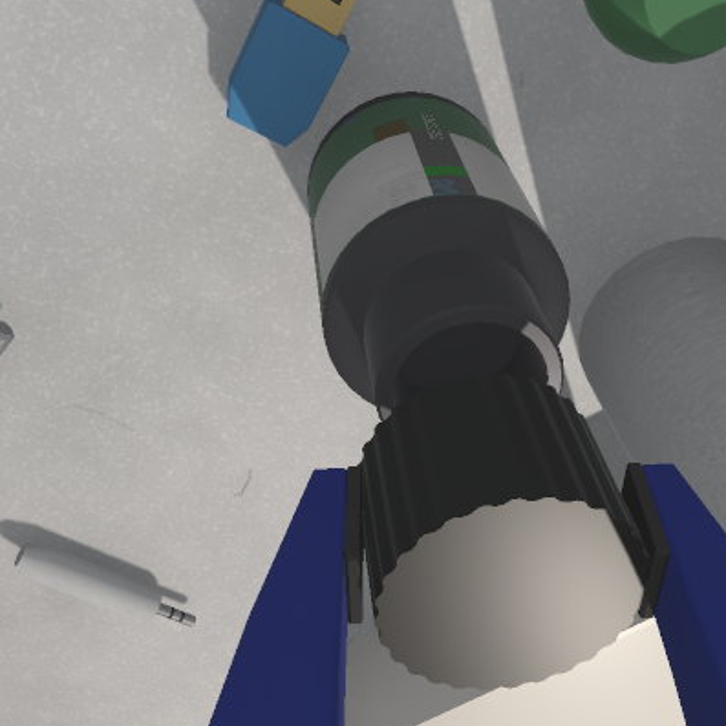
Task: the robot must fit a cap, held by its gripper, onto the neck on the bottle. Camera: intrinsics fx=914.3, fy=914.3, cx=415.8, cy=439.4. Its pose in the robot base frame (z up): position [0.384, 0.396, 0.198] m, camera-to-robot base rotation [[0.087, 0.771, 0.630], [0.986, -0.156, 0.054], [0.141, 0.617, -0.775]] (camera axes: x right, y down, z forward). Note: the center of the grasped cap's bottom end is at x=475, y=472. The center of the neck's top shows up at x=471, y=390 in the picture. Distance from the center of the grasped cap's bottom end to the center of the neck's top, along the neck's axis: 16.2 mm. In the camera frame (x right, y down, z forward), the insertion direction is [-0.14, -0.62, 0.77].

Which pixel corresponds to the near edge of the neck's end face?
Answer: x=448, y=315
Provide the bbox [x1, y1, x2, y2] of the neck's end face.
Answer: [379, 310, 561, 461]
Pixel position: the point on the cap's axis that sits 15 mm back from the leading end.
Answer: x=496, y=542
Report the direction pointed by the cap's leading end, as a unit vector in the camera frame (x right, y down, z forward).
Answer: [-0.14, -0.62, 0.77]
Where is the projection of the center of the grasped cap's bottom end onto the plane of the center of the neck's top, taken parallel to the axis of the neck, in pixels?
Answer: x=456, y=409
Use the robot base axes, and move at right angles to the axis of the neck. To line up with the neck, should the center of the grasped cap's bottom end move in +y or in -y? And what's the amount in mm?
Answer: +y, 3 mm
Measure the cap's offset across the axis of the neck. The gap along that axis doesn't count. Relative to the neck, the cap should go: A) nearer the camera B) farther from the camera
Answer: A
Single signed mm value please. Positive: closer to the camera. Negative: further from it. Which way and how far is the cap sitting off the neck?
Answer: -3
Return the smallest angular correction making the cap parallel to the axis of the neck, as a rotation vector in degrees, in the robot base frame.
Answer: [0, 0, 0]
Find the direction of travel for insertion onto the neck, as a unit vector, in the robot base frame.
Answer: [0.00, 0.00, -1.00]
